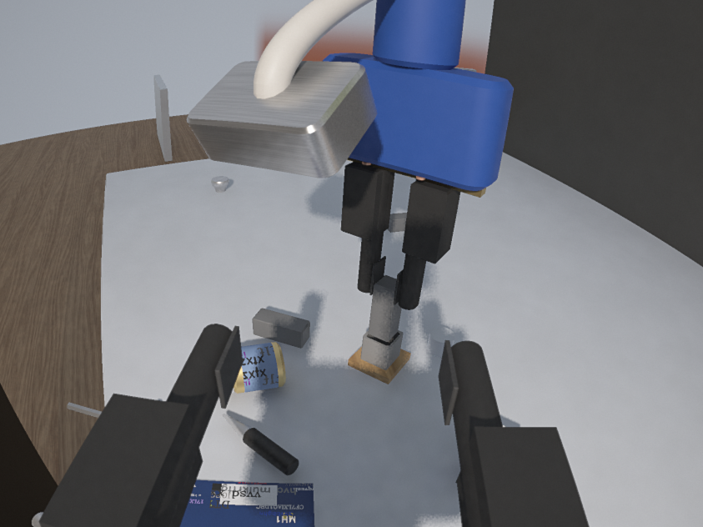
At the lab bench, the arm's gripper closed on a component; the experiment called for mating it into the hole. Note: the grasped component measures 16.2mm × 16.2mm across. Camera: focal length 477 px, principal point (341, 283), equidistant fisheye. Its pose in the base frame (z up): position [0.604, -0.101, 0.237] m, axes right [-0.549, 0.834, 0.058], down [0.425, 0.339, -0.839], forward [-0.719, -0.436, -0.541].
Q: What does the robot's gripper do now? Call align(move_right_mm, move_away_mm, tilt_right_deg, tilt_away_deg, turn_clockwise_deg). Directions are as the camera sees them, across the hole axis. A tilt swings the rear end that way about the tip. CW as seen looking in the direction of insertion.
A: align(0.4, 0.4, 0, 0, 0)
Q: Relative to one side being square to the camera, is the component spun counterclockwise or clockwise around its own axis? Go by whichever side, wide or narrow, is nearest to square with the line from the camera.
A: Clockwise
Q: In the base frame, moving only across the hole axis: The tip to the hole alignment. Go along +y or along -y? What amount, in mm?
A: +y, 0.2 mm
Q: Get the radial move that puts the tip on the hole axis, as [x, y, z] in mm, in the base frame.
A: [-0.5, 0.2, 0.0]
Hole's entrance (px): (383, 334)
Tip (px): (383, 333)
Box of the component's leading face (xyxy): [369, 324, 396, 342]
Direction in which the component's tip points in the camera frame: [-0.06, 0.84, 0.54]
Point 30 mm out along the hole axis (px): (388, 299)
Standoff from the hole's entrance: 1.4 mm
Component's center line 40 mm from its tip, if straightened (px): (389, 285)
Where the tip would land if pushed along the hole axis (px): (382, 334)
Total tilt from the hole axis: 0°
